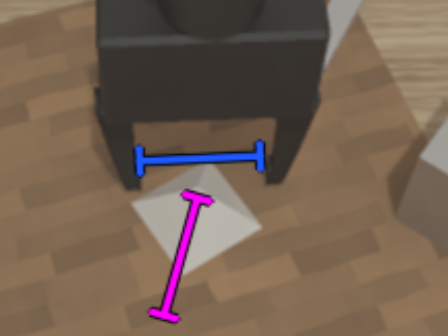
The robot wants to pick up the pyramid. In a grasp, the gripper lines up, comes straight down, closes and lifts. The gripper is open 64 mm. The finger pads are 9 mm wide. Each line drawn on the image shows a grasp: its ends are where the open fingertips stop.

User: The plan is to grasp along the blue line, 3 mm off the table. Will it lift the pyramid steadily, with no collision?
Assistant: No
